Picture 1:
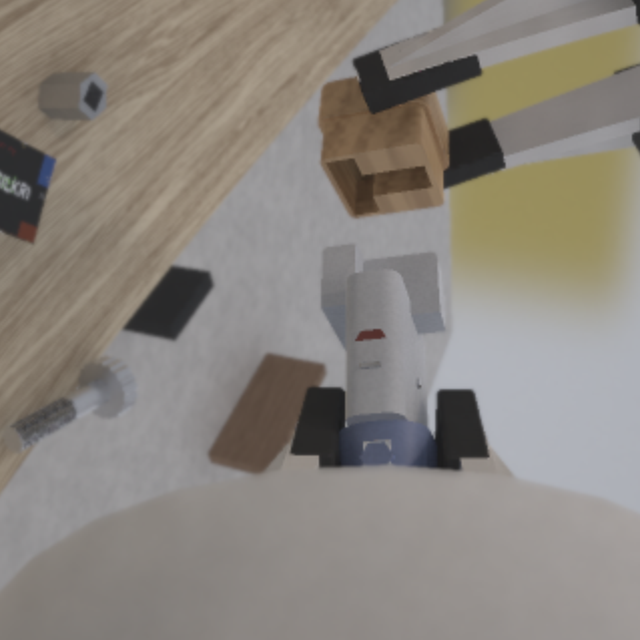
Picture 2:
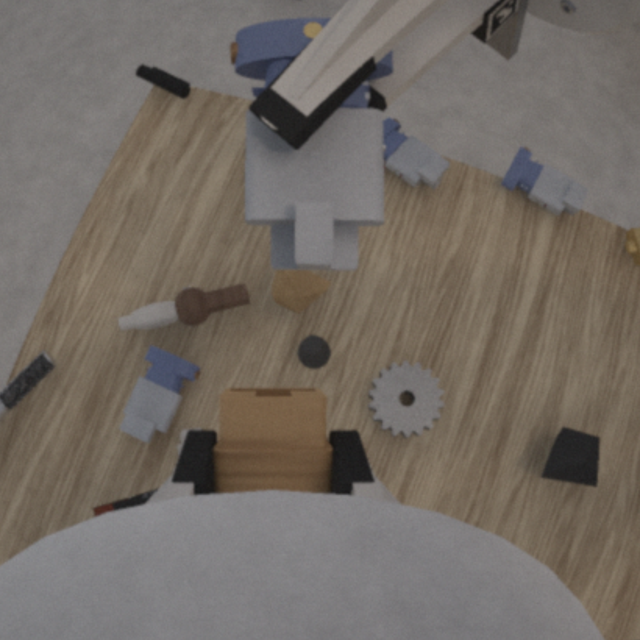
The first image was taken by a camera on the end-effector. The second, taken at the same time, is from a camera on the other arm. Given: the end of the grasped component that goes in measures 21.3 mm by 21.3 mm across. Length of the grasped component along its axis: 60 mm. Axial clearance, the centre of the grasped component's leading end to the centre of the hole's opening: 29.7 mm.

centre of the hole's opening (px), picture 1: [384, 183]
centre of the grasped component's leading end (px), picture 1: [387, 268]
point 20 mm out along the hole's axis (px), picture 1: [381, 255]
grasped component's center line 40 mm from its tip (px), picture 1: [391, 457]
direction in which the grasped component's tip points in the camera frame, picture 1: [-0.01, -0.87, 0.49]
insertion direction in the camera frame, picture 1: [0.04, -0.88, 0.47]
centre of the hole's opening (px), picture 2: [273, 392]
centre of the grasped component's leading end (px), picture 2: [314, 267]
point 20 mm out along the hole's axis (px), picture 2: [273, 309]
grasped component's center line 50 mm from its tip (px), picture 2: [314, 69]
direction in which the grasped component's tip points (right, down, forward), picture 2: [-0.01, 0.99, 0.11]
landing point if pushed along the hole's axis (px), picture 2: [314, 393]
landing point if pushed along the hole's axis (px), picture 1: [390, 155]
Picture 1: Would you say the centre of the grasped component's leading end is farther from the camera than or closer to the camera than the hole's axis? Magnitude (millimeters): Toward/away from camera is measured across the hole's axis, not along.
closer, 10.5 mm
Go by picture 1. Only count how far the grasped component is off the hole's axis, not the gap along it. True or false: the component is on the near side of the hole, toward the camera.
True
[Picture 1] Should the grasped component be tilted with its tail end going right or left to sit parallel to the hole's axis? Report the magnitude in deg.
left, 2.6°
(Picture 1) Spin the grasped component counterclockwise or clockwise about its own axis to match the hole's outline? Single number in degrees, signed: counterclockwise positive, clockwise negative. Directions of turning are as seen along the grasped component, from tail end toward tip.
4.4
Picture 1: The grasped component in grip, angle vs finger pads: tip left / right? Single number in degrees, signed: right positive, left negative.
-2.1
